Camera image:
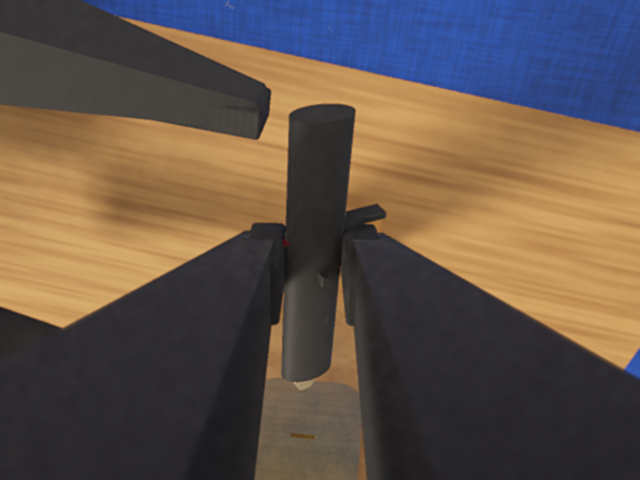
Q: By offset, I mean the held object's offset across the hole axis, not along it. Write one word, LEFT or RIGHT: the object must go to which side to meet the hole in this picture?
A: LEFT
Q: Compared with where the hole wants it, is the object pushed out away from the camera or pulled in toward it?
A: Pushed out
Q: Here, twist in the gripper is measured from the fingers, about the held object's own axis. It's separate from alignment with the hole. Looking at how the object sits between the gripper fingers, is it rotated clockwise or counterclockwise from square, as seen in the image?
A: Counterclockwise
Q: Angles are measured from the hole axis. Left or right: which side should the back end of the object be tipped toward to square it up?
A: Left
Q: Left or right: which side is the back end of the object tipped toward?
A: Right
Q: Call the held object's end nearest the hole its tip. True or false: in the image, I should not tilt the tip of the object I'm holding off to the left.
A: True
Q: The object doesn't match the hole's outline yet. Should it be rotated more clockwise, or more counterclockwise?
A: It should be rotated more clockwise.
